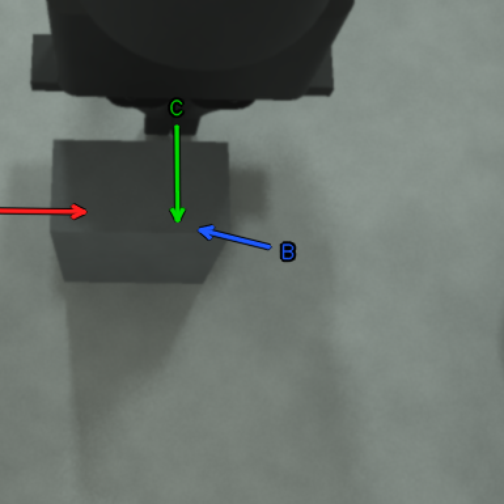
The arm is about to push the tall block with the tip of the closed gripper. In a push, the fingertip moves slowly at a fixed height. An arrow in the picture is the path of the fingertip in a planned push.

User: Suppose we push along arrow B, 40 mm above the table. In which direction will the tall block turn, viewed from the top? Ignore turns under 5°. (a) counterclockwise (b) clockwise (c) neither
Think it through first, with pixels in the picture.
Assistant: The push goes from (268, 246) to (200, 230).
In the picture, it goes mostly left.
The center of mass is at (136, 220). Projected to the push's height, it's at (137, 215).
The push's line passes through the center of mass.
Pushing left, through the center of mass, slides it with almost no turn.
Answer: c
